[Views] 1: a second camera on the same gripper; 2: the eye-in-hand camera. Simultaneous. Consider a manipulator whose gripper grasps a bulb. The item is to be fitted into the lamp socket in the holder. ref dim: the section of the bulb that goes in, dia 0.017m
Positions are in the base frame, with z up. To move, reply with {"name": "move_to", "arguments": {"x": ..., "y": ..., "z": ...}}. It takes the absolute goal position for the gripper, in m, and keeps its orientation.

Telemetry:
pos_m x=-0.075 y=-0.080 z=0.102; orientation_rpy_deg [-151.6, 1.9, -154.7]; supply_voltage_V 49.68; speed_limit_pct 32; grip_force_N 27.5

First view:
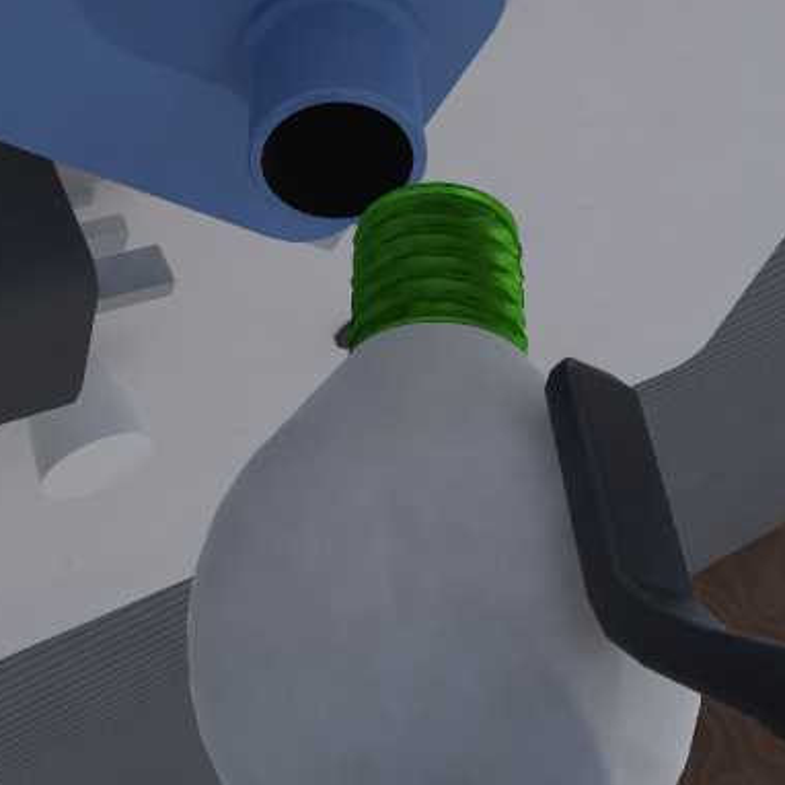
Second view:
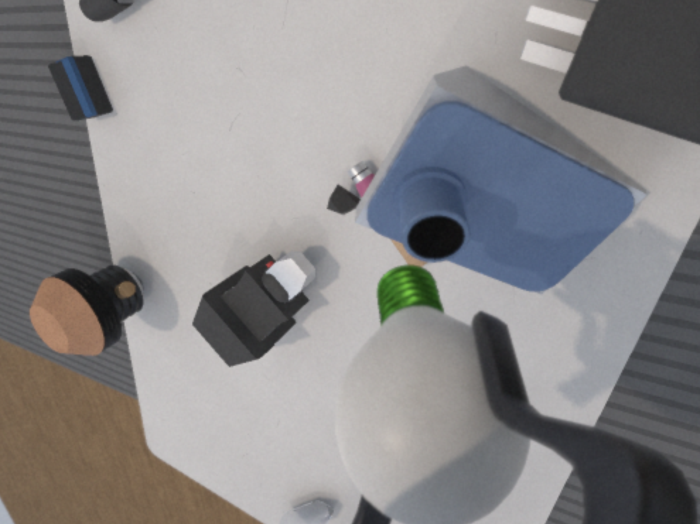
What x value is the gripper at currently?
-0.075
